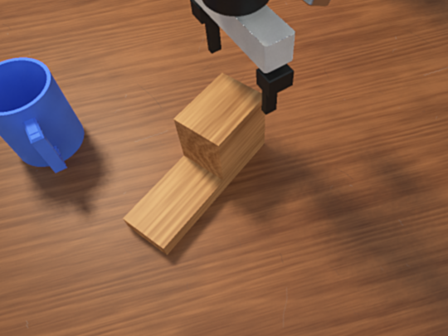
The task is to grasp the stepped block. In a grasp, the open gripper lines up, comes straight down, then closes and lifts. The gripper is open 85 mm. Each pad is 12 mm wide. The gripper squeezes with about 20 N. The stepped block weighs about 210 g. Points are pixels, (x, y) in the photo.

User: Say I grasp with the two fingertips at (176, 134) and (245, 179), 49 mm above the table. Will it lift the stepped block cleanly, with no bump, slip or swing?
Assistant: Yes.
